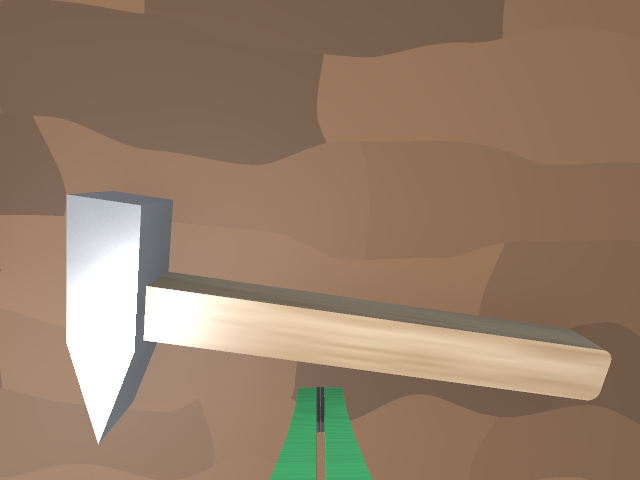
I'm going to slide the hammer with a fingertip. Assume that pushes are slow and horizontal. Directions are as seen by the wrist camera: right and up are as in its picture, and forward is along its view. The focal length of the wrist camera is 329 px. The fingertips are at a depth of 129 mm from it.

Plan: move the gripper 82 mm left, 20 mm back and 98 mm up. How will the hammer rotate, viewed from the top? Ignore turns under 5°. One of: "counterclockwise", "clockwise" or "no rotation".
counterclockwise
